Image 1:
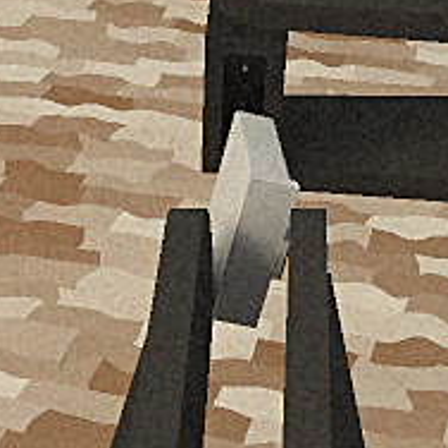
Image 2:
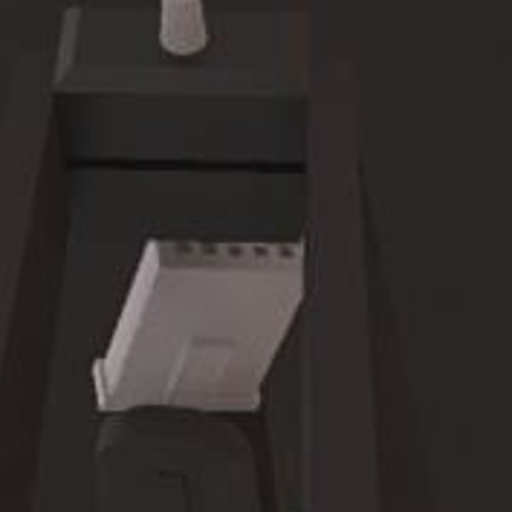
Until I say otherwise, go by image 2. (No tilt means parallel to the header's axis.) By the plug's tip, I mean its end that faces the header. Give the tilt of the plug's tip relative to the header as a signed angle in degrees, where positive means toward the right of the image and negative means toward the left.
+17°
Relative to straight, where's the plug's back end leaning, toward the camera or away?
It's leaning toward the camera.
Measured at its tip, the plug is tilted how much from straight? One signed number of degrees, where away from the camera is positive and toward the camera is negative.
+5°
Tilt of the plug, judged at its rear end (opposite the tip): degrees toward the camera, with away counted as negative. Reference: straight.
5°
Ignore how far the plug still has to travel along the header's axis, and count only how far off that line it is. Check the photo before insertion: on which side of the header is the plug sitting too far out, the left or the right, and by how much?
The right, 5 mm
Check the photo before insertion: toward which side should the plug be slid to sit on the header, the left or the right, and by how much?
The left, 5 mm
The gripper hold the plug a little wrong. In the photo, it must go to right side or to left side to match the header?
Left side
